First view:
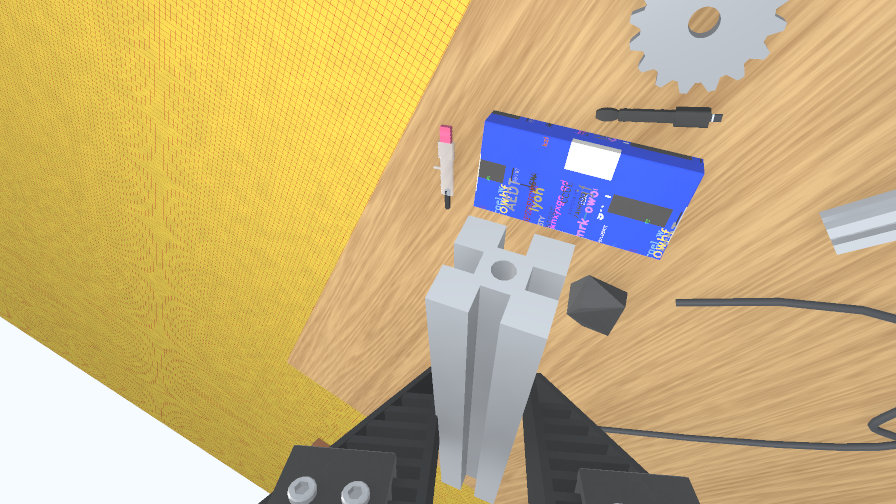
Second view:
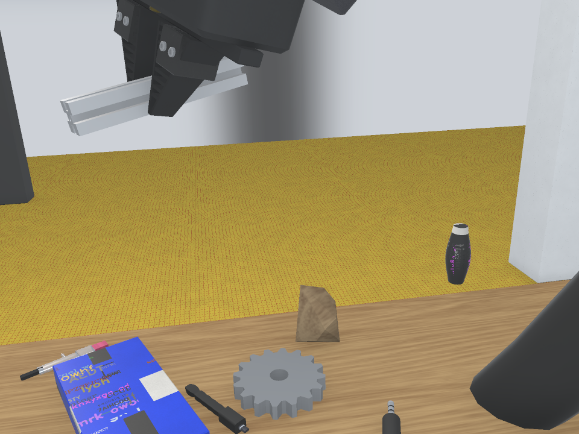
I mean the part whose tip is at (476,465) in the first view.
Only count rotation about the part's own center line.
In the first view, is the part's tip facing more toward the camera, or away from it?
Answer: Away
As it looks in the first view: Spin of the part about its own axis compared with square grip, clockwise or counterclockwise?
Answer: Clockwise
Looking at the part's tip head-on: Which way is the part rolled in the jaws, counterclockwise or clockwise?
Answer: Counterclockwise
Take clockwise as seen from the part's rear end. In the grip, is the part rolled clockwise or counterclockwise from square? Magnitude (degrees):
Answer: Clockwise, 17.5 degrees
